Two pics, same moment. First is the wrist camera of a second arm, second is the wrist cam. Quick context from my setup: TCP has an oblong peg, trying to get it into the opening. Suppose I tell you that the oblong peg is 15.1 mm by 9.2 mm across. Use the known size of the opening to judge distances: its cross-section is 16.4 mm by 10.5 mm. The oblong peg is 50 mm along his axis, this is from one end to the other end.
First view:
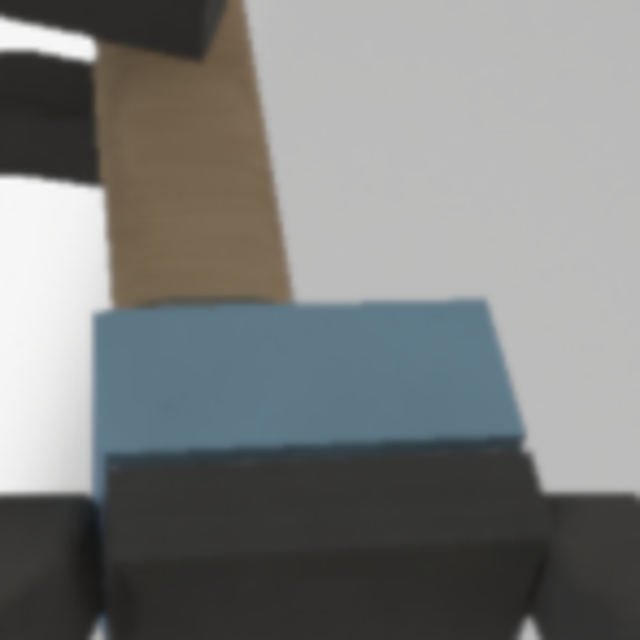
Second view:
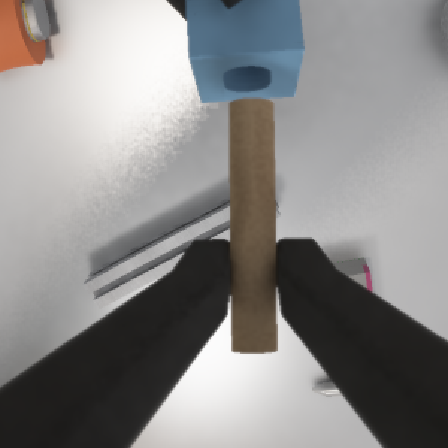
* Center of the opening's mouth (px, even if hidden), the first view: (278, 405)
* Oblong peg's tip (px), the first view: (206, 334)
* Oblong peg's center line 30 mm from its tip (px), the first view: (177, 89)
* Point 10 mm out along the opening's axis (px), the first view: (262, 314)
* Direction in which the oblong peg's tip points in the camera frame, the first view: [0.13, 0.83, -0.55]
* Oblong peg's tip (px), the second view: (252, 108)
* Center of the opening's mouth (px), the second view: (247, 79)
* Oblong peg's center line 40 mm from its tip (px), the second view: (254, 300)
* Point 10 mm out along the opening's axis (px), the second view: (250, 122)
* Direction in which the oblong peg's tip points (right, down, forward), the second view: [-0.01, -1.00, 0.02]
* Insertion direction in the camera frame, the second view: [-0.07, -1.00, 0.03]
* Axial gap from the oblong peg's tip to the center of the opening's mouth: 8 mm
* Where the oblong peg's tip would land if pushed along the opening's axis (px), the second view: (249, 71)
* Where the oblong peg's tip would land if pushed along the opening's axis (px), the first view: (217, 412)
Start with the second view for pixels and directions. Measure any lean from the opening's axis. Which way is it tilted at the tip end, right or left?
right
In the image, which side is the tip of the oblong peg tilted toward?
Right
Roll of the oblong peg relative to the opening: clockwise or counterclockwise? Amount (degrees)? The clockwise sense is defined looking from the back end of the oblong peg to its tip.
Counterclockwise, 2°
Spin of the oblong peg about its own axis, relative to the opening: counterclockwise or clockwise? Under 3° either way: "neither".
neither
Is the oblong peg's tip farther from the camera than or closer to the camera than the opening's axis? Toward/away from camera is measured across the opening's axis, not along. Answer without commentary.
Closer
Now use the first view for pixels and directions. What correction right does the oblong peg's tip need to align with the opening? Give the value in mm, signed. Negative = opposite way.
5
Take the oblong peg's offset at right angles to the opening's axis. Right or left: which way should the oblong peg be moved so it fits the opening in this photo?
right
